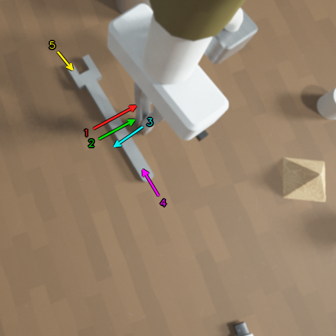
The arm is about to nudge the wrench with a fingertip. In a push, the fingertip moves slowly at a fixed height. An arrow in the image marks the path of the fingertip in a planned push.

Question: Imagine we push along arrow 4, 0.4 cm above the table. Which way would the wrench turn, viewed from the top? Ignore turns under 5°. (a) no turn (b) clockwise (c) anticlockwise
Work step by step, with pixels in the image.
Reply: The push goes from (158, 195) to (143, 170).
In the image, it goes mostly up.
The center of mass is at (108, 113).
The push's line passes through the center of mass.
Pushing up, through the center of mass, slides it with almost no turn.
Answer: a
